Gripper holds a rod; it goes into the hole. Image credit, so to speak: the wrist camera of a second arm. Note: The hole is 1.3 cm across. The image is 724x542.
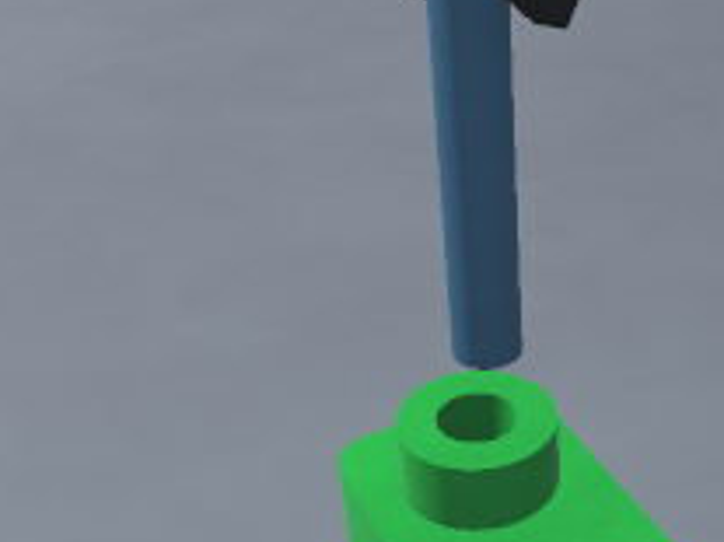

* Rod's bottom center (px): (487, 349)
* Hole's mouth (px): (476, 417)
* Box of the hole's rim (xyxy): [435, 393, 517, 442]
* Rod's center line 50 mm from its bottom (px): (470, 35)
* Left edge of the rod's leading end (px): (451, 351)
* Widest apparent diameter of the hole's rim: 82 px
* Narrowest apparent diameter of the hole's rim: 50 px
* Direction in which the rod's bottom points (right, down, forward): [0.02, 0.86, 0.51]
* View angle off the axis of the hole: 52.9 degrees
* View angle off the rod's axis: 56.2 degrees
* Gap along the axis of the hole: 12.5 mm
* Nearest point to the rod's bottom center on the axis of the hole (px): (472, 352)
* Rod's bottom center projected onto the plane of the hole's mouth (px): (490, 414)
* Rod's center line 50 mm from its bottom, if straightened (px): (471, 35)

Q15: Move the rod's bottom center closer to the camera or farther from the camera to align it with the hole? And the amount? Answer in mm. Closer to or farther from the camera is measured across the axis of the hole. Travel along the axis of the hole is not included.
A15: Closer, 0.4 mm

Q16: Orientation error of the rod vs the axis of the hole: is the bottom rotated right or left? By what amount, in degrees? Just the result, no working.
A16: Right, 0.2 degrees
